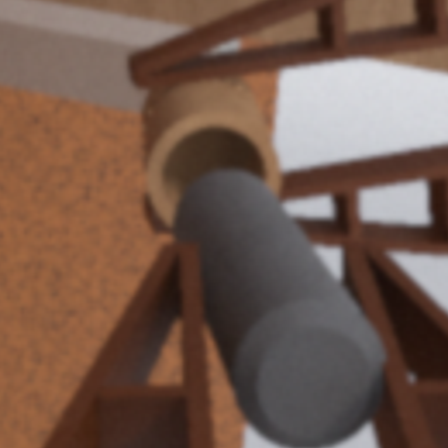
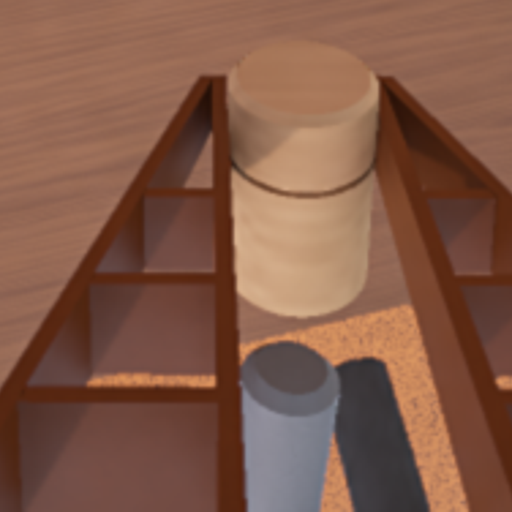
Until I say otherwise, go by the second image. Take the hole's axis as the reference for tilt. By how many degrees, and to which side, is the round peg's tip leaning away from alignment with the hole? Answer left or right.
5 degrees, right
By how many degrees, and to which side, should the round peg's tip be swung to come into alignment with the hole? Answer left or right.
5 degrees, left
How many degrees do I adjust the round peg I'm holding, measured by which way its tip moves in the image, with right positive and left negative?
-5°
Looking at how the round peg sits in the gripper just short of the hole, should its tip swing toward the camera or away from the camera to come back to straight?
Its tip should swing 4° toward the camera.
